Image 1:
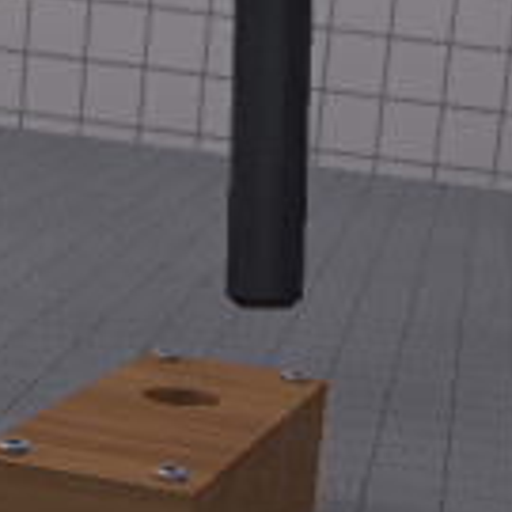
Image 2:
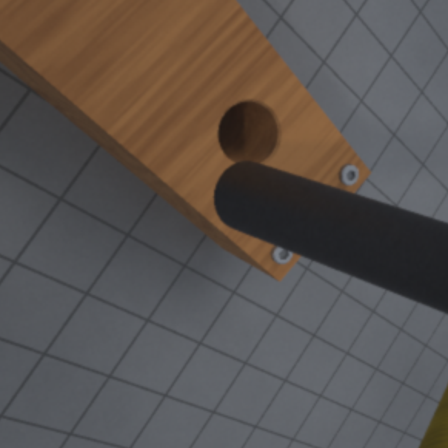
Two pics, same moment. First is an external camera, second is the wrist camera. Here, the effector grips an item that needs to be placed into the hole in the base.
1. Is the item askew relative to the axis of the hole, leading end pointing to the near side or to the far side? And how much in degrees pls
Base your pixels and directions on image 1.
Near side, 4°

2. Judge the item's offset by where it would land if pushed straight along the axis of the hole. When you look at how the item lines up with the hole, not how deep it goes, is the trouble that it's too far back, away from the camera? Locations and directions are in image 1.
No

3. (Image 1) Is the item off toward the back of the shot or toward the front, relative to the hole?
Toward the front

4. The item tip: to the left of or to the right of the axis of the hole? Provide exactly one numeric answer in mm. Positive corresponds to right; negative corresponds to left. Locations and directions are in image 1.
13.1
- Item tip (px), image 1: (264, 306)
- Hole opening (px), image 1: (182, 395)
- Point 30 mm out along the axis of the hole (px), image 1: (197, 234)
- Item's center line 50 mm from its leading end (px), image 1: (272, 18)
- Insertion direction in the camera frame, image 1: [-0.12, 0.96, 0.25]
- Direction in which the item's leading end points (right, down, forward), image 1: [-0.04, 0.98, 0.19]
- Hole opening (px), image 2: (250, 134)
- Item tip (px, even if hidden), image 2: (239, 193)
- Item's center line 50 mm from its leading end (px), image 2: (430, 262)
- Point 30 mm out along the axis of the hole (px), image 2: (331, 166)
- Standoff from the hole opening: 19.7 mm
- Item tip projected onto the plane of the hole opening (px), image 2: (190, 169)
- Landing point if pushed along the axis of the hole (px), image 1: (253, 413)

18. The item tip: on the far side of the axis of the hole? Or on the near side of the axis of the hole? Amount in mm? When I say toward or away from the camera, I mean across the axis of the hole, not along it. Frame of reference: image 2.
Near side, 9.4 mm
